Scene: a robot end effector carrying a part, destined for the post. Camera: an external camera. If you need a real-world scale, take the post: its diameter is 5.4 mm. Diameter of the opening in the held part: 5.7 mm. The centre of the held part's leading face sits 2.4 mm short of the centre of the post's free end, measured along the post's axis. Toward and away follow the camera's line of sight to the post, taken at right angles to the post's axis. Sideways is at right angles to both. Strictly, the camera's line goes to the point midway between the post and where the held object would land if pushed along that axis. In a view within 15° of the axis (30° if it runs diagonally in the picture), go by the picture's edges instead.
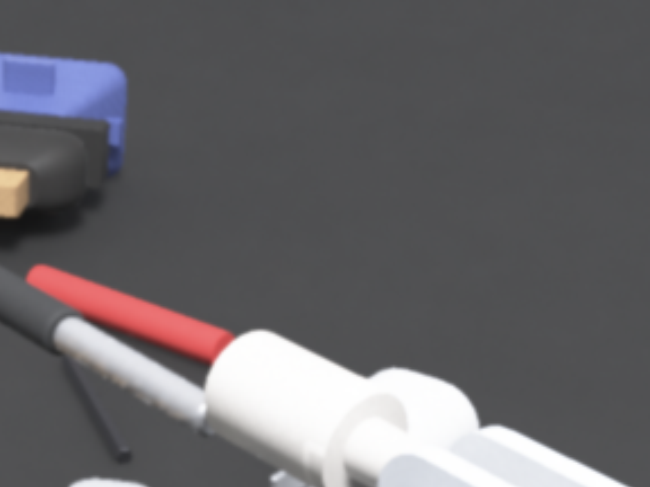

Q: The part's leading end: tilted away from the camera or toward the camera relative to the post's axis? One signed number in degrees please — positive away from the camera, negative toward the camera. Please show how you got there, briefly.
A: Leading end at (245, 384)
20 mm back along its center line: (353, 442)
If it were straight, that would be at (349, 442)
The difference has a component of 3.9 px away from the camera
At about 5.23 px/mm, that's 3.9 / 5.23 = 0.7 mm
Its rear end leans asin(0.7 / 20) = 2° that way, so its leading end points toward the camera
Final answer: -2

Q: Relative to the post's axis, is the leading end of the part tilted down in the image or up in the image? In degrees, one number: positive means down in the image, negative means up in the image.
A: +1

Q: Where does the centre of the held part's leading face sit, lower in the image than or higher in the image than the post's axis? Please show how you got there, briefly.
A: Leading end at (245, 384), post at (214, 420)
Gap along the axis ≈ 2.4 mm
Pushed straight on, it lands at (233, 378)
Its miss has a component of 46.4 px up in the image
Scale that way ≈ 7.59 px/mm
Offset = 46.4 / 7.59 = 6.1 mm
Final answer: higher

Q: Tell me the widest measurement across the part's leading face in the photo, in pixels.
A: 114 px

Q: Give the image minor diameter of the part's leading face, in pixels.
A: 75 px

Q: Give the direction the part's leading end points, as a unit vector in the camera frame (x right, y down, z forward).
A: [-0.64, -0.34, 0.69]
